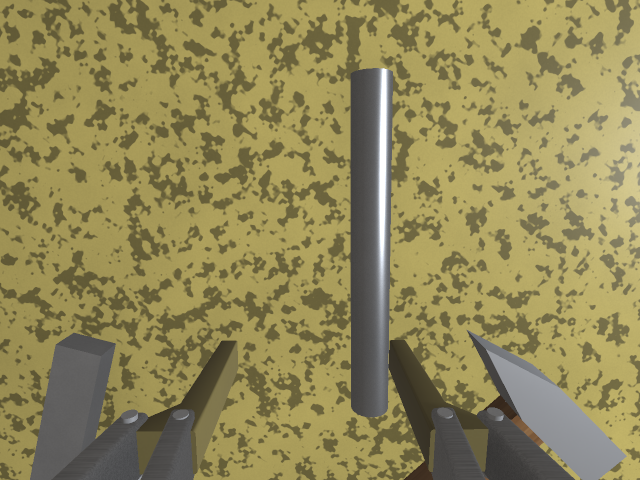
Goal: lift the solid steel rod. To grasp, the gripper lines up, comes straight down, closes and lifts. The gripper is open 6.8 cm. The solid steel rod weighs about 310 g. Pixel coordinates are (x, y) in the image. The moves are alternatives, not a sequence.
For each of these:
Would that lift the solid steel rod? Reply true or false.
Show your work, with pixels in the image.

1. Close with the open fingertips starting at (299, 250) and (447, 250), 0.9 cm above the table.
Way in: clear.
The fingers overlap it by 0.9 cm from their tips.
Width at the pads: 1.7 cm
Once gripped, the pads press on it head-on.
Weight: about 310 g
Center of mass: (370, 252), 0.1 cm horizontally from the middle of where it's gripped
The pads can hold that.
Answer: true

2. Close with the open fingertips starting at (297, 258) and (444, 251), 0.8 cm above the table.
Way in: clear.
The fingers overlap it by 1.0 cm from their tips.
Width at the pads: 1.8 cm
Once gripped, the pads press on it head-on.
Weight: about 310 g
Center of mass: (370, 252), 0.2 cm horizontally from the middle of where it's gripped
The pads can hold that.
Answer: true

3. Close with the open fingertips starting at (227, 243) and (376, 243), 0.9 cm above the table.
Way in: a finger hits the solid steel rod at (378, 261).
Answer: false

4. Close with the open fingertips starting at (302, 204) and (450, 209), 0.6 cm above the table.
Way in: clear.
The fingers overlap it by 1.2 cm from their tips.
Width at the pads: 1.7 cm
Once gripped, the pads press on it head-on.
Weight: about 310 g
Center of mass: (370, 252), 2.1 cm horizontally from the middle of where it's gripped
The pads can hold that.
Answer: true

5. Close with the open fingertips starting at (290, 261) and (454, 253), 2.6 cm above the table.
Way in: clear.
Between the pads: nothing. They close 0.8 cm short of it.
Answer: false

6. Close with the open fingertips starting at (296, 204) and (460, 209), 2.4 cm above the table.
Way in: clear.
Between the pads: nothing. They close 0.6 cm short of it.
Answer: false

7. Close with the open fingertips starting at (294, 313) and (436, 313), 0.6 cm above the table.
Way in: clear.
The fingers overlap it by 1.2 cm from their tips.
Width at the pads: 1.7 cm
Once gripped, the pads press on it head-on.
Weight: about 310 g
Center of mass: (370, 252), 3.1 cm horizontally from the middle of where it's gripped
The pads can hold that.
Answer: true

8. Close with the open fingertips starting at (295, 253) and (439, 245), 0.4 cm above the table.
Way in: clear.
The fingers overlap it by 1.4 cm from their tips.
Width at the pads: 1.8 cm
Once gripped, the pads press on it head-on.
Weight: about 310 g
Center of mass: (370, 252), 0.0 cm horizontally from the middle of where it's gripped
The pads can hold that.
Answer: true
